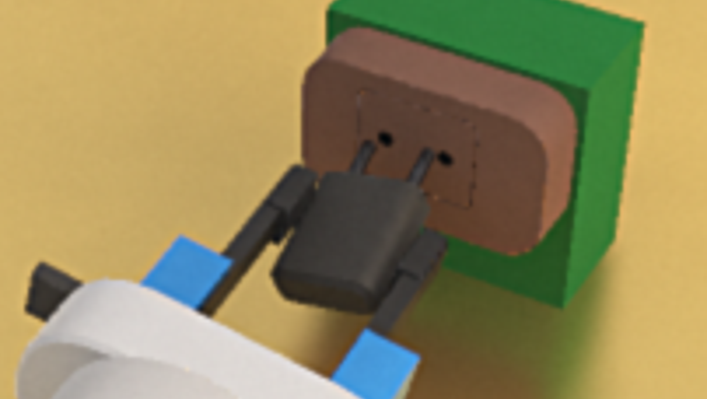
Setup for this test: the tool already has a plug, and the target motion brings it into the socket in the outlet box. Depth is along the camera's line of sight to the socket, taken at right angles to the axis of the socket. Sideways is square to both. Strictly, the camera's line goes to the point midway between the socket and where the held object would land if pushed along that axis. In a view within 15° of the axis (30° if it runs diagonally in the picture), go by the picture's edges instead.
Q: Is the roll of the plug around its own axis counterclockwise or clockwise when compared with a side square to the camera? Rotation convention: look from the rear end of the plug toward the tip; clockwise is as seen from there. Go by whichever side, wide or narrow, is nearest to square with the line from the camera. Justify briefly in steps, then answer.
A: Across its tip, its midline runs from (364, 142) to (436, 152)
Square to the camera, that would run from (363, 128) to (436, 166)
So it's rolled about 34° counterclockwise
Answer: Counterclockwise
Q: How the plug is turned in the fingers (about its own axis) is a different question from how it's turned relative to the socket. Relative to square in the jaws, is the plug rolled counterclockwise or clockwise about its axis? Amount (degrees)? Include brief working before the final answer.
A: Across its tip, its midline runs from (364, 142) to (436, 152)
Square in the fingers, that would run from (362, 131) to (437, 163)
So it's rolled about 26° counterclockwise
Answer: Counterclockwise, 26°
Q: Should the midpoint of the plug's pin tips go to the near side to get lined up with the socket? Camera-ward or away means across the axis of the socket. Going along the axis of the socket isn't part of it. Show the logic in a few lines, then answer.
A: Tip at (400, 147), socket at (415, 148)
Gap along the axis ≈ 1.4 mm
Pushed straight in, it lands at (402, 145)
Its miss has a component of 5.9 px to the far side
Scale that way ≈ 2.59 px/mm
Offset = 5.9 / 2.59 = 2.3 mm
Answer: Yes
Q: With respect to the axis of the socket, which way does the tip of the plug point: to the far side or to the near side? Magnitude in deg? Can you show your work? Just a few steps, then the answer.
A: Tip at (400, 147)
50 mm back along its center line: (327, 284)
If it were straight, that would be at (313, 243)
The difference has a component of 28.2 px to the far side
At about 2.52 px/mm, that's 28.2 / 2.52 = 11.2 mm
Its rear end leans asin(11.2 / 50) = 13° that way, so its tip points to the near side
Answer: Near side, 13°
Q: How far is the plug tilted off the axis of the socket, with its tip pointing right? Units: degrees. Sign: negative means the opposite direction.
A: -12
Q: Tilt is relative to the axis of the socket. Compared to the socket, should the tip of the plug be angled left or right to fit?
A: Right.
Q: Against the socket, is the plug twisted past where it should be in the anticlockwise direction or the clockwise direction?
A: anticlockwise
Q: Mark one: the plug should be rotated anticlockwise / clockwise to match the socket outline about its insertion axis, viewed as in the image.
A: clockwise
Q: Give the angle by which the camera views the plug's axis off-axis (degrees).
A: 58°
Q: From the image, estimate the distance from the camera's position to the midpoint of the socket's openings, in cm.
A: 64.8 cm
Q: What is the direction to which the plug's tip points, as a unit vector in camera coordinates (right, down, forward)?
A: [0.44, -0.79, 0.42]
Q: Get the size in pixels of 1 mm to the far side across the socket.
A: 2.6
